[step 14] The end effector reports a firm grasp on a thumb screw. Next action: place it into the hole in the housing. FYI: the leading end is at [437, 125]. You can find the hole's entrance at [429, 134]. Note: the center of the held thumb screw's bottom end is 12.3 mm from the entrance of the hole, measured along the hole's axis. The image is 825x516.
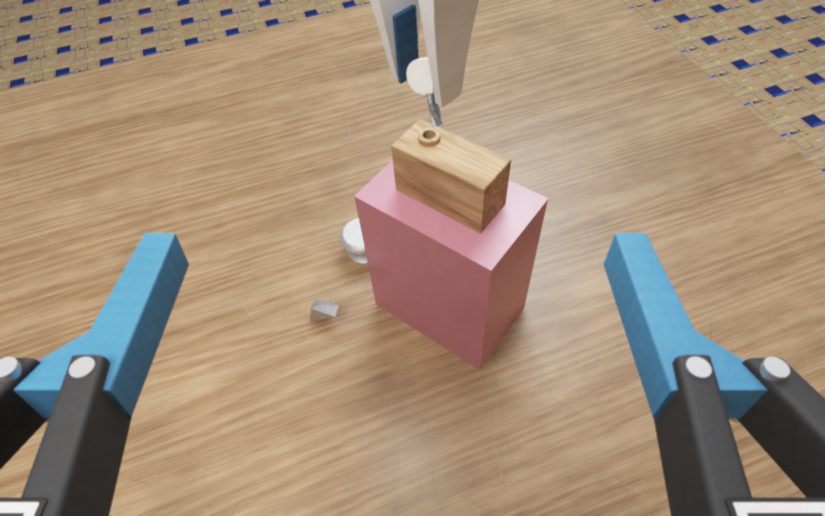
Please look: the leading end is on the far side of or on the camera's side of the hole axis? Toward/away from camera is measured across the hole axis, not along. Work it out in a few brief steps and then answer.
Leading end at [437, 125], hole at [429, 134]
Gap along the axis ≈ 12.3 mm
Pushed straight in, it lands at [437, 144]
Its miss has a component of 10.3 px towards the camera
Scale that way ≈ 1.28 px/mm
Offset = 10.3 / 1.28 = 8.0 mm
=> camera's side
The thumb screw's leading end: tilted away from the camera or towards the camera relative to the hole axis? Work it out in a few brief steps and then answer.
If it were straight, the thumb screw would be seen about 50° from end-on
It's seen about 75° from end-on
Its tail end leans 75 - 50 = 25° away from the camera, so its leading end points towards the camera
=> towards
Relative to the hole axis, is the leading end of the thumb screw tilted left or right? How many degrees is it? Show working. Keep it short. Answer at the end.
Leading end at [437, 125]
30 mm back along its center line: [425, 64]
If it were straight, that would be at [436, 74]
The difference has a component of 10.4 px left
At about 2.14 px/mm, that's 10.4 / 2.14 = 4.9 mm
Its tail end leans asin(4.9 / 30) = 9° that way, so its leading end points right
=> right, 9°
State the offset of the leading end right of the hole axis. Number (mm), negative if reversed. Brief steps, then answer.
Leading end at [437, 125], hole at [429, 134]
Gap along the axis ≈ 12.3 mm
Pushed straight in, it lands at [437, 144]
Its miss has a component of 8.4 px right
Scale that way ≈ 1.9 px/mm
Offset = 8.4 / 1.9 = 4.4 mm
=> 4.4
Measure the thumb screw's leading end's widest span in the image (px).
11 px
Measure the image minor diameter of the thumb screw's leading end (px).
3 px
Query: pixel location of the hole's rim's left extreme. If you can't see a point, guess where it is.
[422, 134]
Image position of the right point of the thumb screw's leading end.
[443, 124]
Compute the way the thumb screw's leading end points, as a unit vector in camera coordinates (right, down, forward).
[0.21, 0.86, 0.46]
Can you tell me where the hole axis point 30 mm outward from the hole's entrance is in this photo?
[427, 86]
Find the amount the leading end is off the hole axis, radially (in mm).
9.2 mm
